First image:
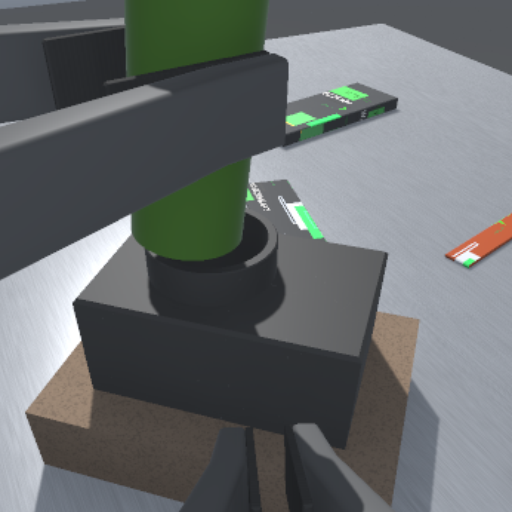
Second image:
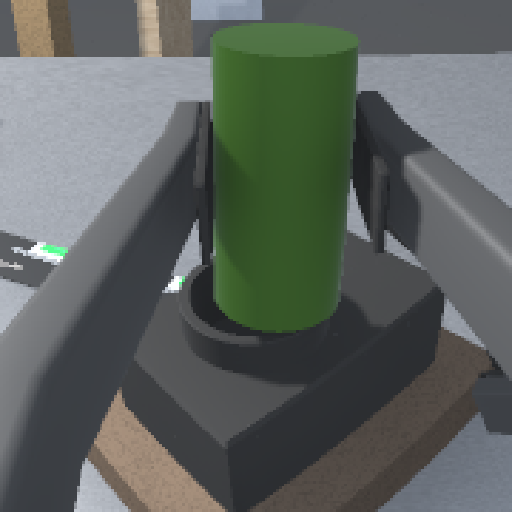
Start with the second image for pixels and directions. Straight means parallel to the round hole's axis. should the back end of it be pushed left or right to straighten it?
left
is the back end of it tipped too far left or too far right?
right
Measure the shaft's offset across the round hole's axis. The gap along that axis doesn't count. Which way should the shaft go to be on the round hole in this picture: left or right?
left
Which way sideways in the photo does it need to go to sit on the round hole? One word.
left
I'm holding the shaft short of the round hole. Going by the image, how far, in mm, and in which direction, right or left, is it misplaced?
6.3 mm, right
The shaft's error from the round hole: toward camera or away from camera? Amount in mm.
Toward camera, 11.3 mm.
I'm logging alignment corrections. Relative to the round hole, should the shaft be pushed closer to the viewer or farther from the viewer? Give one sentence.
It should be pushed farther from the viewer.
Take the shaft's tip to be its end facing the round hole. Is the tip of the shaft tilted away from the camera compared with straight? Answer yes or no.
no
